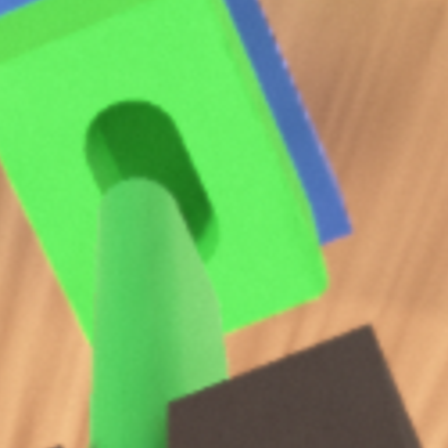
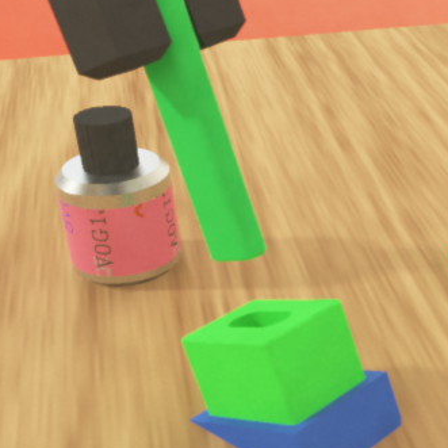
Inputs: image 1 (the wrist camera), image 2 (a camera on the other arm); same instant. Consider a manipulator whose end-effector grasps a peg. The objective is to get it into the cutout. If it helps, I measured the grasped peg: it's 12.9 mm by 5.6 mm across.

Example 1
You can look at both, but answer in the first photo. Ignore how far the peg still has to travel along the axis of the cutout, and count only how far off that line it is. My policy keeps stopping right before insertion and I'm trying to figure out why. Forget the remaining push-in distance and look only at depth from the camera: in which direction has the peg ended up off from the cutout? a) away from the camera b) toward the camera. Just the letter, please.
a
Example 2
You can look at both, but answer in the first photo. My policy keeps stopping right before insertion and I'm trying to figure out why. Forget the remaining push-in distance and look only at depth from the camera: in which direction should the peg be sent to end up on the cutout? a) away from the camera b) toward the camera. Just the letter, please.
b
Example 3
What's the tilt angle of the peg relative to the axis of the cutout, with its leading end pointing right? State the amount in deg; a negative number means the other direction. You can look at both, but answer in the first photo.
0
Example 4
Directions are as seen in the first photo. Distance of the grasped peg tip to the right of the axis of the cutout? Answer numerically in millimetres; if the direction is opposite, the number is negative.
+0.3
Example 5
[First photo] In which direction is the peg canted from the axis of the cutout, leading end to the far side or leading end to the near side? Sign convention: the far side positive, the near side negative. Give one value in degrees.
0
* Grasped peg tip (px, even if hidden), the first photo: x=158, y=260
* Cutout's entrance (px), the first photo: x=152, y=190
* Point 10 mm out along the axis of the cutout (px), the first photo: x=153, y=239
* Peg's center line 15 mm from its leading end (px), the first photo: x=163, y=352
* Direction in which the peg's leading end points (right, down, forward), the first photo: [-0.02, -0.36, 0.93]
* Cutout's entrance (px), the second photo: x=259, y=319
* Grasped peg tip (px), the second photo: x=240, y=257
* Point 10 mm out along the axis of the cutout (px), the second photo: x=241, y=268
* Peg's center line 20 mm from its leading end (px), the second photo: x=202, y=149
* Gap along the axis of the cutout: 12.2 mm
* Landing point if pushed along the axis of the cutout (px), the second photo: x=261, y=319
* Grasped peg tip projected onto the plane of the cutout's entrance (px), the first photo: x=156, y=198
